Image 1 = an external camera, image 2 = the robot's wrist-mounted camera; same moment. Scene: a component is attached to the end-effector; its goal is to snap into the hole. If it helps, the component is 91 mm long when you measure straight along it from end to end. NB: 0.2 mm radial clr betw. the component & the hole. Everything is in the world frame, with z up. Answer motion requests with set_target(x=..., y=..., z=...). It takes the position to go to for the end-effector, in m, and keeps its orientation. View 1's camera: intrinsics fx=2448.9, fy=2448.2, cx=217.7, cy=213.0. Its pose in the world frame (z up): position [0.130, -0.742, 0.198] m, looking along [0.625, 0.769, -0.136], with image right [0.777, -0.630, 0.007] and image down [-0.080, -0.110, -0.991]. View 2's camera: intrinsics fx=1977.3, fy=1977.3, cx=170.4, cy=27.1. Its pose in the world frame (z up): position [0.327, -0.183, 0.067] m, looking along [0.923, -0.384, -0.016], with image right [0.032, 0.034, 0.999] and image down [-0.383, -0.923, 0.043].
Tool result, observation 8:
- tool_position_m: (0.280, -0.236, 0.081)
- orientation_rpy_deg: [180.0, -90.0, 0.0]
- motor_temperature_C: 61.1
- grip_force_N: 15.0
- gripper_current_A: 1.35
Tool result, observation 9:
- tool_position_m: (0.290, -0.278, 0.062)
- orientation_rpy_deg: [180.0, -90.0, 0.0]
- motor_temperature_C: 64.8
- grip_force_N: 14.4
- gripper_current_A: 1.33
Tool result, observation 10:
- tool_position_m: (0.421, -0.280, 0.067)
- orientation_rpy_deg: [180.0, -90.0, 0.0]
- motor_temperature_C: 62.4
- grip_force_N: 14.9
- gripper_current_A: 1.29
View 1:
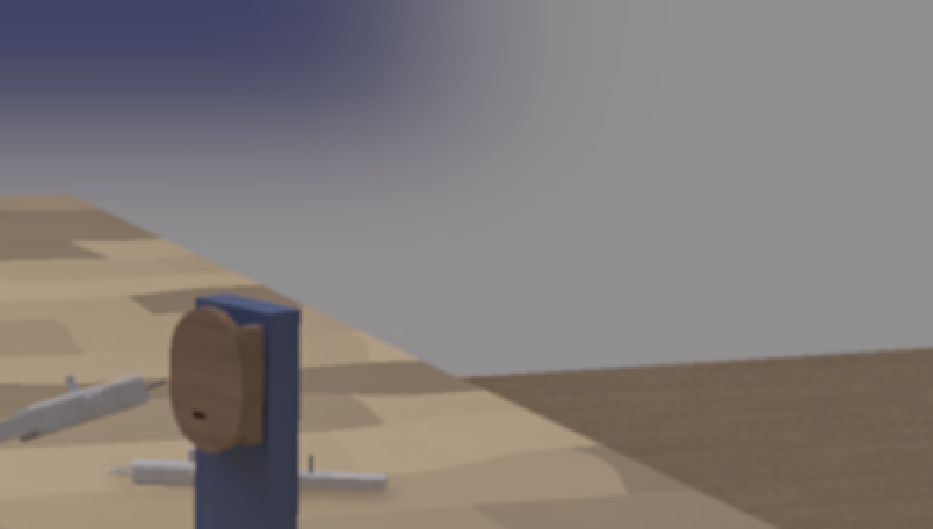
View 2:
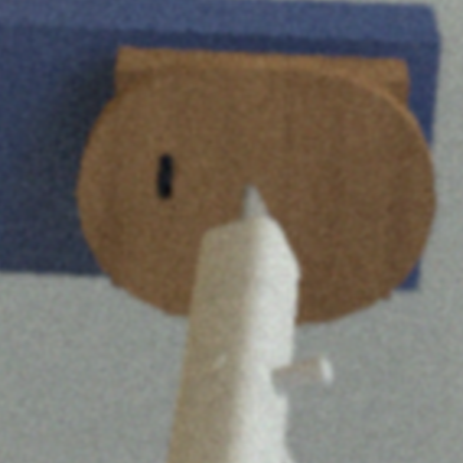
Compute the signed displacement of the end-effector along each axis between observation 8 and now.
(0.141, -0.044, -0.014)
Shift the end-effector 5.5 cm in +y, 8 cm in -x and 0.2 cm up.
set_target(x=0.341, y=-0.225, z=0.069)
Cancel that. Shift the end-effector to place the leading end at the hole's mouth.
set_target(x=0.431, y=-0.283, z=0.058)
